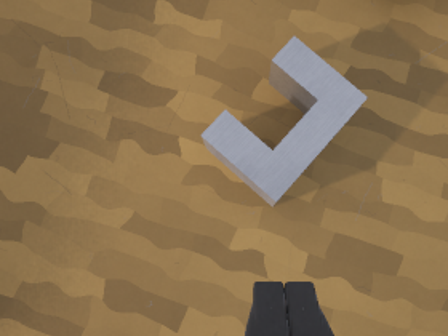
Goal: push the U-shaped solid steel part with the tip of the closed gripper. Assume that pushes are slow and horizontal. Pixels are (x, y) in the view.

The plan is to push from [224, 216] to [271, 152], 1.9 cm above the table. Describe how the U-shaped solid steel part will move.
It slides along with almost no turn.

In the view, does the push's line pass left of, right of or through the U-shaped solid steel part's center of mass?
Through it

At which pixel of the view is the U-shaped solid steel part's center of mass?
[288, 129]
